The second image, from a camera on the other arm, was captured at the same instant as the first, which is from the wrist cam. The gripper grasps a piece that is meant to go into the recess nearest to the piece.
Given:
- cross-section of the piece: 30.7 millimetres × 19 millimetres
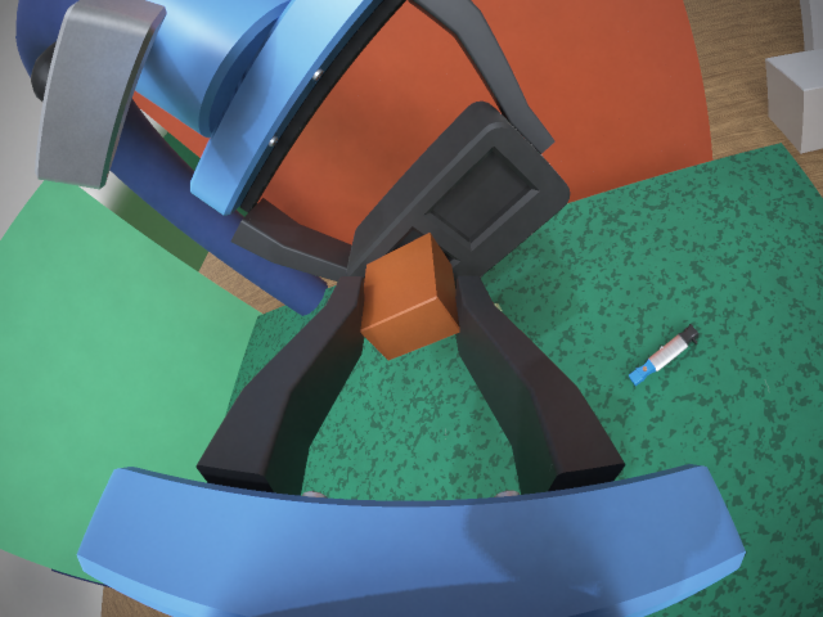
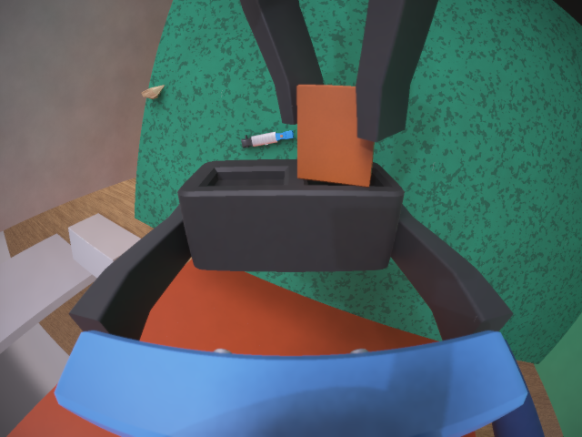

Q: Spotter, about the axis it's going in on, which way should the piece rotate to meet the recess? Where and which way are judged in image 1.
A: Counterclockwise
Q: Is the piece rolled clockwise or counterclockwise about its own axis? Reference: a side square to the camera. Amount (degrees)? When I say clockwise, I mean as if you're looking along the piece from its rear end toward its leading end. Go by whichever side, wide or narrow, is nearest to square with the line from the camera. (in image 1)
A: 30 degrees counterclockwise
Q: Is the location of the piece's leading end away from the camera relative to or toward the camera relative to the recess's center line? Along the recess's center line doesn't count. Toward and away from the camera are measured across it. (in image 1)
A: Toward
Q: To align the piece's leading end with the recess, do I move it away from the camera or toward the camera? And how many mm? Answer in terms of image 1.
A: 5 mm away
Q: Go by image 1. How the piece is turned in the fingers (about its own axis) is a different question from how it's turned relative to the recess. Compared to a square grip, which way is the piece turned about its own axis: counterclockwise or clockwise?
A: Counterclockwise
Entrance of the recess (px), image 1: (407, 272)
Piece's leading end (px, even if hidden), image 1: (409, 264)
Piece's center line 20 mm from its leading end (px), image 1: (409, 294)
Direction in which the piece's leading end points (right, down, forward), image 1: [-0.01, -0.68, 0.73]
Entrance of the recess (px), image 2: (344, 175)
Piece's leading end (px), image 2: (336, 176)
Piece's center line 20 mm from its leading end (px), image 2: (338, 132)
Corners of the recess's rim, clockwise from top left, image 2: (305, 167), (372, 168), (387, 185), (308, 183)
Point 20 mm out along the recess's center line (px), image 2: (347, 132)
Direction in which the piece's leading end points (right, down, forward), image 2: [0.01, 0.88, 0.48]
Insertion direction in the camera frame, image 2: [0.00, 0.88, 0.48]
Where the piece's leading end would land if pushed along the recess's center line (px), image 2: (336, 176)
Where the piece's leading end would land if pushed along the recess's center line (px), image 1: (409, 263)
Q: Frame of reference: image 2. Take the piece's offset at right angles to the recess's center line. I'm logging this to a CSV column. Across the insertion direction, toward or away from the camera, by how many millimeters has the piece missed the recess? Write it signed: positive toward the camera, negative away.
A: 3
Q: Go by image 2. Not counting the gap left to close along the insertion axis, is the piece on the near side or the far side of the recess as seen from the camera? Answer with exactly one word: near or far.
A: near
